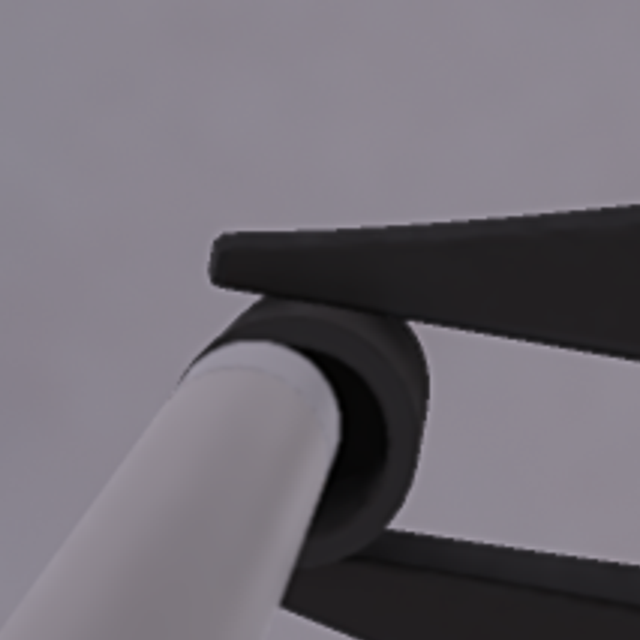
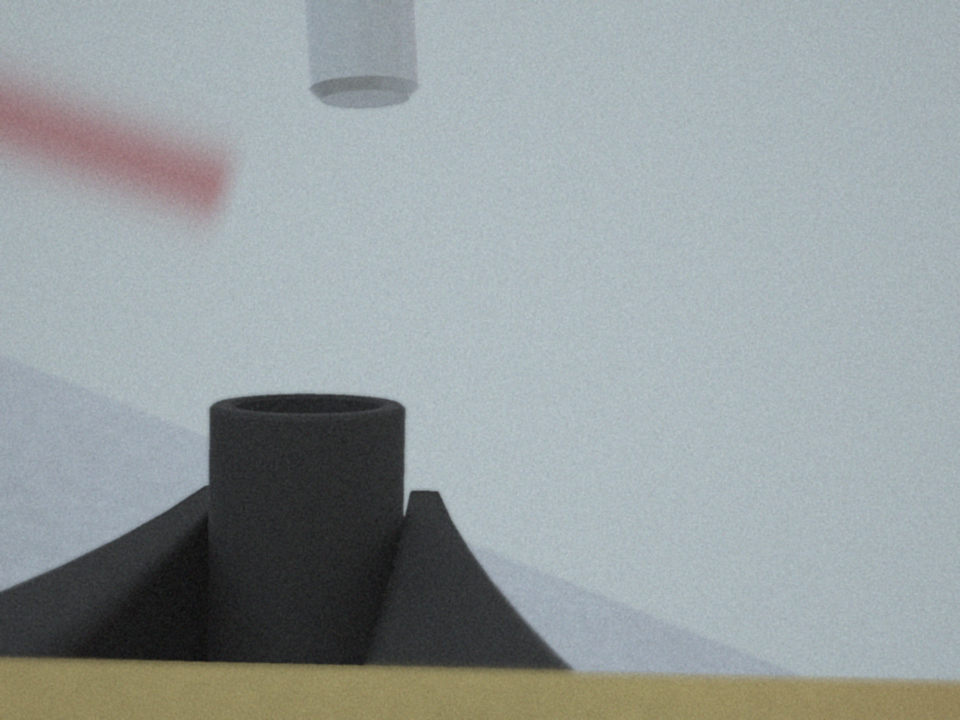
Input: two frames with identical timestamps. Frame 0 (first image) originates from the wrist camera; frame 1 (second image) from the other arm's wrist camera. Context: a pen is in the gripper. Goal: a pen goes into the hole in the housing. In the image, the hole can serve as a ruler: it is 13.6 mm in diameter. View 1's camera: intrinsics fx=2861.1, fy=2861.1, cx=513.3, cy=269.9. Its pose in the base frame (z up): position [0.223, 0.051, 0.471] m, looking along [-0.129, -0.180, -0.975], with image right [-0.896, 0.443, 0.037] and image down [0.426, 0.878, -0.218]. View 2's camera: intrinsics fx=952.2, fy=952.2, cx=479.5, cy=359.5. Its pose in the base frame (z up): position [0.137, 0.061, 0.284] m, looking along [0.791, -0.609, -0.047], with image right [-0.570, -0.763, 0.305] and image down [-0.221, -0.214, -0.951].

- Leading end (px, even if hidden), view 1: (255, 422)
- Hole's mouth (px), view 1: (291, 442)
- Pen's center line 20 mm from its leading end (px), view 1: (217, 493)
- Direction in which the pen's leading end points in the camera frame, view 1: [0.01, -0.14, 0.99]
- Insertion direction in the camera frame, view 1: [-0.01, -0.07, 1.00]
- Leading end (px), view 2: (365, 99)
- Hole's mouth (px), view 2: (309, 403)
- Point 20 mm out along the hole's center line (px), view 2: (311, 186)
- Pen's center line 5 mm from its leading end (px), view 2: (362, 44)
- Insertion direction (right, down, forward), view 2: [-0.02, 1.00, 0.07]
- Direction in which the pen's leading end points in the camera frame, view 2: [0.05, 1.00, 0.07]
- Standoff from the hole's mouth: 28.1 mm
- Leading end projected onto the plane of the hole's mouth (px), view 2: (361, 403)
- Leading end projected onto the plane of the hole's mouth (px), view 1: (288, 374)
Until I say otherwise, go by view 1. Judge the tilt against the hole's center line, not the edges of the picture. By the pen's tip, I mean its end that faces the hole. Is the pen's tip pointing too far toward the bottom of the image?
No
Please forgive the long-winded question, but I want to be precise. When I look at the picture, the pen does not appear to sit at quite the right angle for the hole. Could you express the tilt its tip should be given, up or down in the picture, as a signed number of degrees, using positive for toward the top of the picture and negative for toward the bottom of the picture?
-4°
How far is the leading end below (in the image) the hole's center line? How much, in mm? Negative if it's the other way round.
-4.8
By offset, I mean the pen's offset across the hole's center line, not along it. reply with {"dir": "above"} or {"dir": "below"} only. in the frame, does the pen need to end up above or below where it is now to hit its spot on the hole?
{"dir": "below"}
